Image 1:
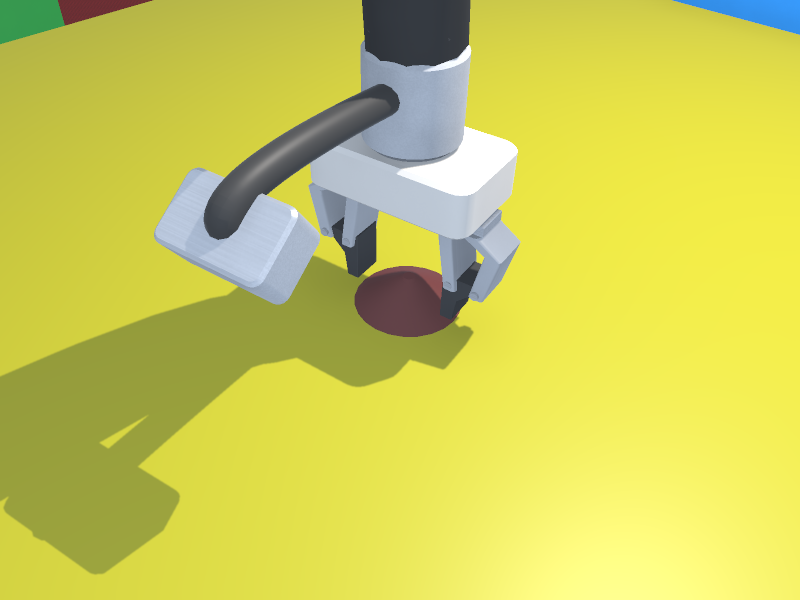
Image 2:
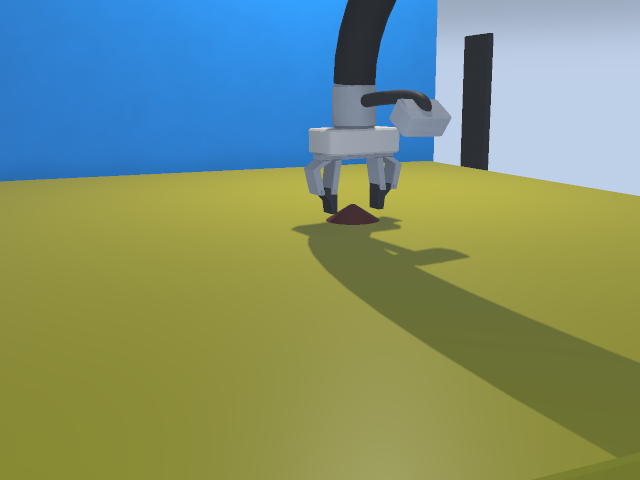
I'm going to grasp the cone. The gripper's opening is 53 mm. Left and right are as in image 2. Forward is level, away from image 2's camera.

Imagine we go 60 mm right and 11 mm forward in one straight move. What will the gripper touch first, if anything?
The cone
